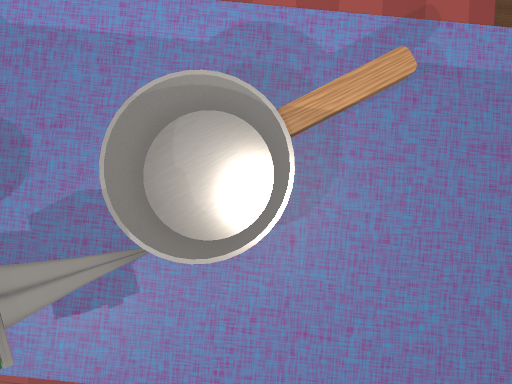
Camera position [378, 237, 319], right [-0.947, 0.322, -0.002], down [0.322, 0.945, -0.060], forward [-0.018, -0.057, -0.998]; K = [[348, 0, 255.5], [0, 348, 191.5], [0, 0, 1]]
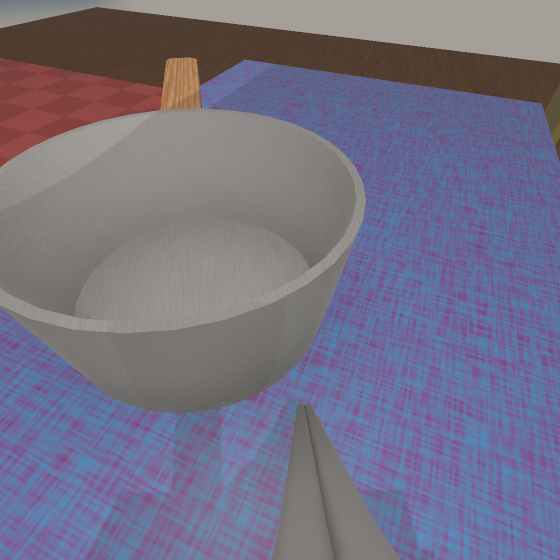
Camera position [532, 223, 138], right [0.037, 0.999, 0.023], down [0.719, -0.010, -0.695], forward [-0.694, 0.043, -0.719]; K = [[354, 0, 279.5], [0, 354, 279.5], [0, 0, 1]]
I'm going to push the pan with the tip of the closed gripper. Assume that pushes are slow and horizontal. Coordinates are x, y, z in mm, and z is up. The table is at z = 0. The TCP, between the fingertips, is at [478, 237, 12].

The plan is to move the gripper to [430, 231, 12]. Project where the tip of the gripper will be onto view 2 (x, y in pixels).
[283, 312]

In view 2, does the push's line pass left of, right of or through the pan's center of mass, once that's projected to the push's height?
Right of it

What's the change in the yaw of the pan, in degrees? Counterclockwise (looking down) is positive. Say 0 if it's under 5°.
11
